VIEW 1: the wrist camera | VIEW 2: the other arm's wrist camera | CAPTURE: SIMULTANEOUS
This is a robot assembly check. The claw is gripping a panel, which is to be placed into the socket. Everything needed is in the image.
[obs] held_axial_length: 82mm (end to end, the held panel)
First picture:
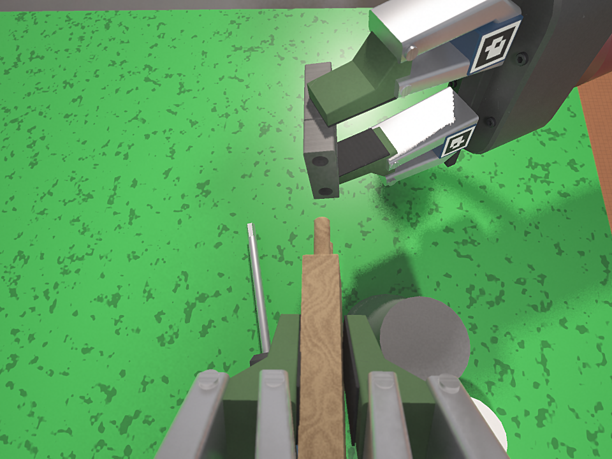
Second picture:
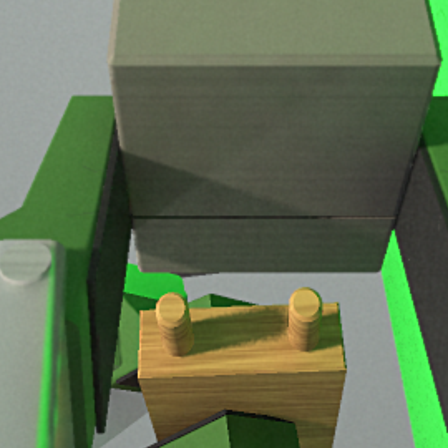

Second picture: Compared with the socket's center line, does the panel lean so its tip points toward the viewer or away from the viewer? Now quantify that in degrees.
Toward, 0.8 degrees
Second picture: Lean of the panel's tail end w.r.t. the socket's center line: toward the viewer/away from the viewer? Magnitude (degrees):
Away, 0.8 degrees
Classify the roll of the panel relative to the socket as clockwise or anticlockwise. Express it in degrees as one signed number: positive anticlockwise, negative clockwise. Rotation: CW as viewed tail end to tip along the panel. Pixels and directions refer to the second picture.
-1.4
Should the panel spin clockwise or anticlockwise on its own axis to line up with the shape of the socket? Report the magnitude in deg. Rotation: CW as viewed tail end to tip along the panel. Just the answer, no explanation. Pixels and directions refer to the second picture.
Anticlockwise, 1.4 degrees
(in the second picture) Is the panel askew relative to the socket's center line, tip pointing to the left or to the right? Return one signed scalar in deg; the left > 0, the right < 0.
+2.0
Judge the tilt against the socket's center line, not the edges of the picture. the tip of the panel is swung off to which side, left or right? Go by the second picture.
left
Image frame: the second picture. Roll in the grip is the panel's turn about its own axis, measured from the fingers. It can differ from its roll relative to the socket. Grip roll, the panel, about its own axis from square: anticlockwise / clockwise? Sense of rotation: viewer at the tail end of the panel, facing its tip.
Anticlockwise
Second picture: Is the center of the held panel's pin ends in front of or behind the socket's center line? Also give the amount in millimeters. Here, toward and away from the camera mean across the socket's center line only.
In front, 0.5 mm
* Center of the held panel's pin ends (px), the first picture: [324, 232]
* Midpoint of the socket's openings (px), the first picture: [323, 177]
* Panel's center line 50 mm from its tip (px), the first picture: [325, 382]
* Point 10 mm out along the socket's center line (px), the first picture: [323, 198]
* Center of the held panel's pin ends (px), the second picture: [239, 305]
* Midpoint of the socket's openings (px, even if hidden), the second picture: [258, 230]
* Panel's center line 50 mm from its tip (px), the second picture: [244, 401]
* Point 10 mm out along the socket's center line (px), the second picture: [256, 260]
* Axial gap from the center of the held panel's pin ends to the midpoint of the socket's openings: 25.9 mm
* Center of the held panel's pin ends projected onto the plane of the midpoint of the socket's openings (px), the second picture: [241, 232]
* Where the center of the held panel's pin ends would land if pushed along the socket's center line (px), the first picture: [323, 174]
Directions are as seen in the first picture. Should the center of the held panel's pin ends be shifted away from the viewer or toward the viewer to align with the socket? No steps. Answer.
Away
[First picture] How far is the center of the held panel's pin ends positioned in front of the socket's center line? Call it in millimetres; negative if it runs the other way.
+2.4
